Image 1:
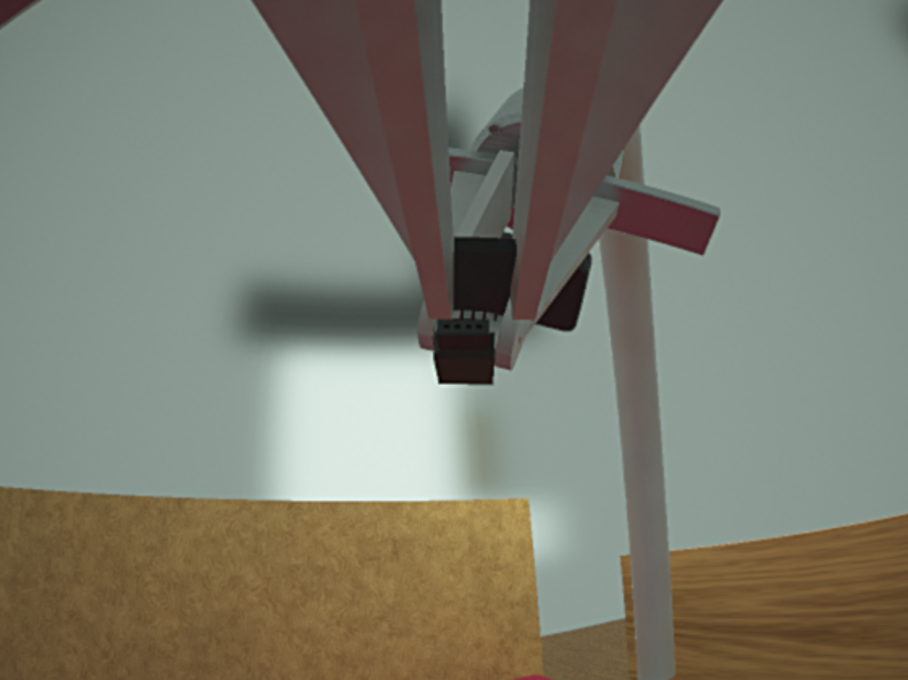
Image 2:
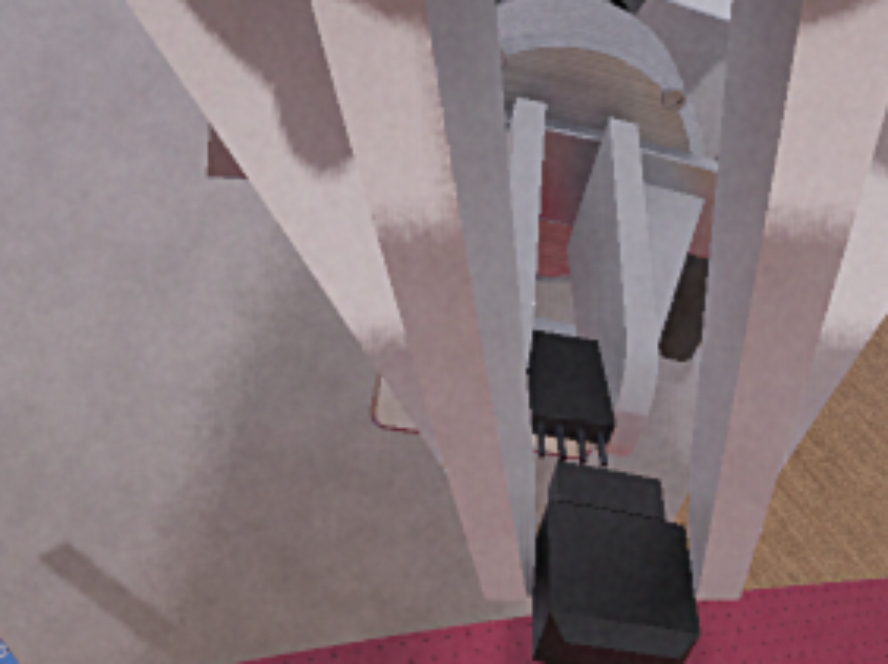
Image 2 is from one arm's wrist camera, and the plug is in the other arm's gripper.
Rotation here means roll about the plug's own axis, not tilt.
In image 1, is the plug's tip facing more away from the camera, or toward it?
away
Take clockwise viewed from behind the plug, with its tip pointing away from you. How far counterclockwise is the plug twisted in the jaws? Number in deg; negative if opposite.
0
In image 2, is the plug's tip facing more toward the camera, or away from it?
toward
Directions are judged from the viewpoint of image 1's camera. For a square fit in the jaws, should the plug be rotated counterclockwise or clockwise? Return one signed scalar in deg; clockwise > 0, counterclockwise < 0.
0
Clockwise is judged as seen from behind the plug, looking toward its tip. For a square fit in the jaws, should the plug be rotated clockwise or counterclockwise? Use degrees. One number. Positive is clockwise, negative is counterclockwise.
0
